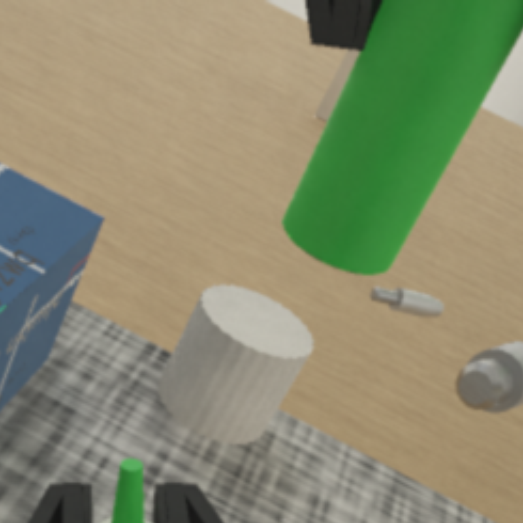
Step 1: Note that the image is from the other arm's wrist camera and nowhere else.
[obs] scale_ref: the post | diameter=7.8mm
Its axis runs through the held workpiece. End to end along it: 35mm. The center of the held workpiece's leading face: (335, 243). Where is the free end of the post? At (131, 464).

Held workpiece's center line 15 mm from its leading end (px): (409, 100)
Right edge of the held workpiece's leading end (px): (390, 263)
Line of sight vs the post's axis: 56.8°
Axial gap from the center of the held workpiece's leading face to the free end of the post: 21 mm
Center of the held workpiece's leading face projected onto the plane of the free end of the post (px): (305, 421)
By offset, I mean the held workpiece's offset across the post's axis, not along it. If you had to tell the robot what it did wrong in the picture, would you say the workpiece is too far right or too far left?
I'd say it's too far right.
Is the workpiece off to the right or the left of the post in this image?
The right
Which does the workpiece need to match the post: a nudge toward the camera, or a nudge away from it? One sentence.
It needs a nudge toward the camera.
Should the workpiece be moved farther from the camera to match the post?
No
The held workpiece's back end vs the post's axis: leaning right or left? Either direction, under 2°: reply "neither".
Right
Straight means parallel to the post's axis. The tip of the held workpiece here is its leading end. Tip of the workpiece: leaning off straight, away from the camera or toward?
Away
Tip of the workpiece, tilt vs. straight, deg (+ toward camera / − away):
-3.9°
